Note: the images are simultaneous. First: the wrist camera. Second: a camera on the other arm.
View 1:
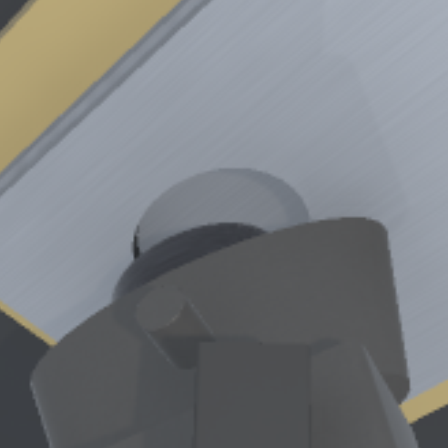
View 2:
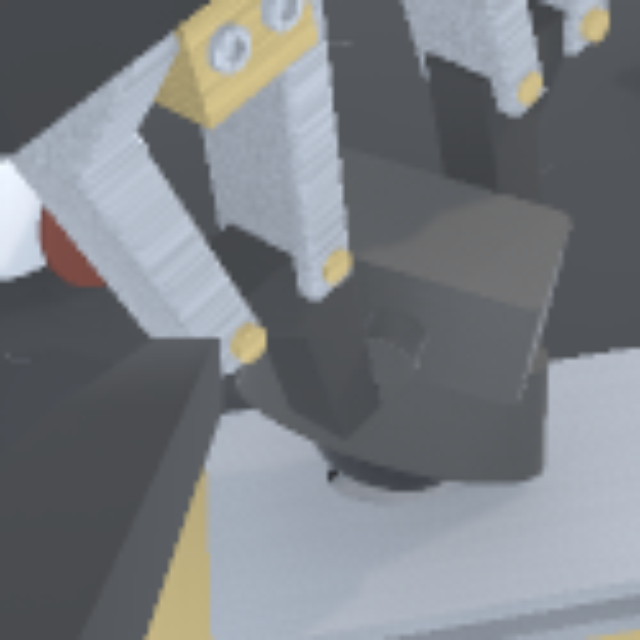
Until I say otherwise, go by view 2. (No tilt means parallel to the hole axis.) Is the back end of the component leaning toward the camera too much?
Yes
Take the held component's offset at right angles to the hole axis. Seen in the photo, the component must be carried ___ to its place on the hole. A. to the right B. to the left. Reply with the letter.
A
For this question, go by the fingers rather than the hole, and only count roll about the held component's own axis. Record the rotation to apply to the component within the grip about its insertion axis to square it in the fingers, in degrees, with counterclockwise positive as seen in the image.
-23°
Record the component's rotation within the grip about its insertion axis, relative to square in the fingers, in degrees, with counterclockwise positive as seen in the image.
+23°
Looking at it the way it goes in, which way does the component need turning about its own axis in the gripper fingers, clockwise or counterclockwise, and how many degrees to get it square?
23° clockwise
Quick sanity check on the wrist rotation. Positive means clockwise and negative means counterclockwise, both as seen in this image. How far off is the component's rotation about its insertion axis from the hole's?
22°
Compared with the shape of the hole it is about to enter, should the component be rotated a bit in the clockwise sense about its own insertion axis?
No
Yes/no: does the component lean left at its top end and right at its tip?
no
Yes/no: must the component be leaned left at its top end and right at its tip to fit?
yes
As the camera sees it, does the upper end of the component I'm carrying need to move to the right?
No
